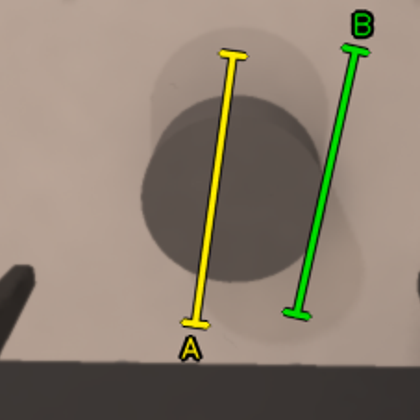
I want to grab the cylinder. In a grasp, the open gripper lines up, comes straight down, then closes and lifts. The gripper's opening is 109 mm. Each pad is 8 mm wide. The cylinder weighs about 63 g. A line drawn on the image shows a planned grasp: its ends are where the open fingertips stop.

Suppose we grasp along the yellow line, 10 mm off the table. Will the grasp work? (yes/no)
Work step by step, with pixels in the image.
Open fingertips: [195, 323] and [233, 54]
Way in: clear.
The fingers overlap it by 12 mm from their tips.
Width at the pads: 61 mm
Once gripped, the pads press on it about 10° from head-on.
Weight: about 63 g
Center of mass: [234, 188], 7 mm horizontally from the middle of where it's gripped
The pads can hold that.
Answer: yes
